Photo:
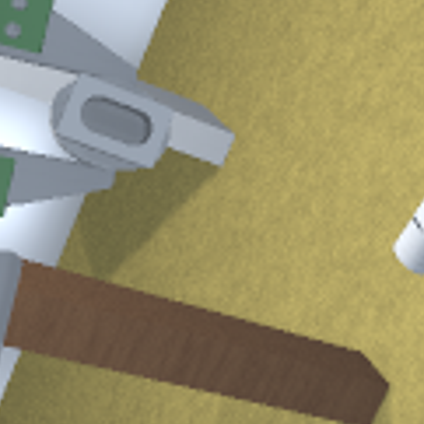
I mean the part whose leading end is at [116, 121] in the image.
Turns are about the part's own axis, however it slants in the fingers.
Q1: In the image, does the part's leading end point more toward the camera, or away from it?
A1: Toward

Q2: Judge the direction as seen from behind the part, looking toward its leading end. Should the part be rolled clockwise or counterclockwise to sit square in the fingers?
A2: Clockwise
